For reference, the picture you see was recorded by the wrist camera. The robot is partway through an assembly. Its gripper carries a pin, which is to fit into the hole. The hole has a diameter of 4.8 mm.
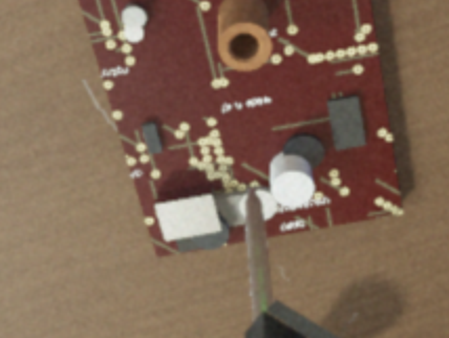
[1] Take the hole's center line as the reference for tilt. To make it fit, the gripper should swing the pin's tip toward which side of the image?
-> Right
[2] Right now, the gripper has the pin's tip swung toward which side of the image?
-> Left
